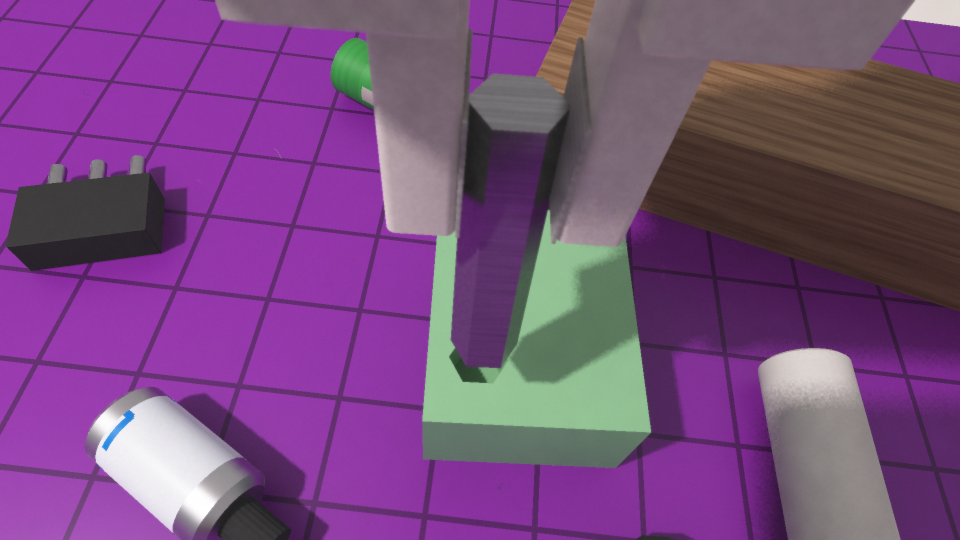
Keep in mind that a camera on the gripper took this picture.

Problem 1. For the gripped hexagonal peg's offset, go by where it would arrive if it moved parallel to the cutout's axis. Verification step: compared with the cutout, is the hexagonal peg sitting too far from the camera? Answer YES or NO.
NO

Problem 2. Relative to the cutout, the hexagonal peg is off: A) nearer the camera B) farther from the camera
A

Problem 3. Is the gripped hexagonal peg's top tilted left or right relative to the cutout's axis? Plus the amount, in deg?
1 degree left

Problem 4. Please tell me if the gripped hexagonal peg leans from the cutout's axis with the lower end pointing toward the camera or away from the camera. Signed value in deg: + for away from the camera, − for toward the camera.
-6

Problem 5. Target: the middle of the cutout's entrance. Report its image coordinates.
(478, 358)

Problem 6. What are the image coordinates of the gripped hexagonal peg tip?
(484, 341)

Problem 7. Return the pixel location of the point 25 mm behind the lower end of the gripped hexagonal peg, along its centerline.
(495, 263)

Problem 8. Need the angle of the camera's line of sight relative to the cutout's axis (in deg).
25

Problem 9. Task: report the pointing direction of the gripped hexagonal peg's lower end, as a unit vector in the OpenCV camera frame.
[-0.07, 0.62, 0.78]

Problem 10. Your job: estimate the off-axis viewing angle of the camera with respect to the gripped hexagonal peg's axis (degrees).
32

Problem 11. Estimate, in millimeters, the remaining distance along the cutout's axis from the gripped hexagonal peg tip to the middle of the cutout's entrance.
23 mm

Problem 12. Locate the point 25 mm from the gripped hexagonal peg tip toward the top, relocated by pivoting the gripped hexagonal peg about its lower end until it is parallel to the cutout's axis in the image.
(496, 275)

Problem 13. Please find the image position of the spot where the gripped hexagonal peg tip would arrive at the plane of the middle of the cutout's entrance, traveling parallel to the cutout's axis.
(476, 385)

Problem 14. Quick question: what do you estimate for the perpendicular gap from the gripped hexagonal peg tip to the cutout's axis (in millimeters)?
7
